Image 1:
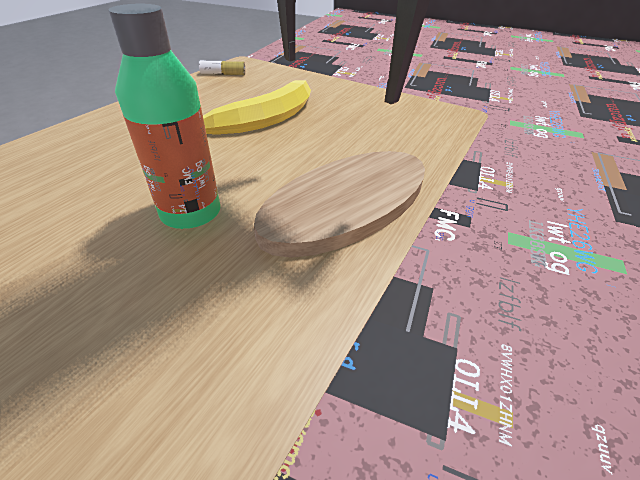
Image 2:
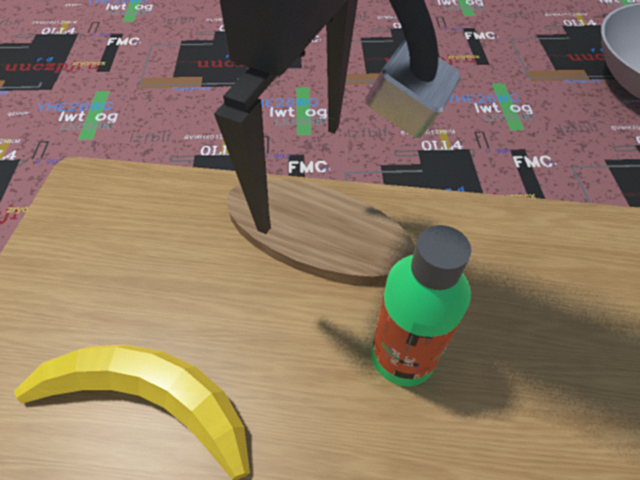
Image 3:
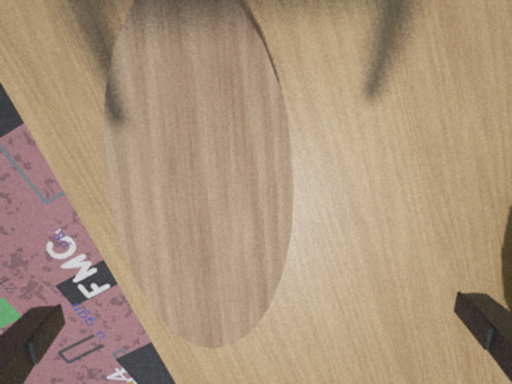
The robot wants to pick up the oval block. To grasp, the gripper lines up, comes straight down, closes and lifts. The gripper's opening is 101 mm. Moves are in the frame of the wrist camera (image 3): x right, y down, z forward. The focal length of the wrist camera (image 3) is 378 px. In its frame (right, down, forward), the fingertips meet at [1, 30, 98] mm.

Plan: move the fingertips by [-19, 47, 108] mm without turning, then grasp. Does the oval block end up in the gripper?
No.

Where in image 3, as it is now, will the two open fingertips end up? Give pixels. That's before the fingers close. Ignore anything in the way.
[130, 335] and [315, 329]
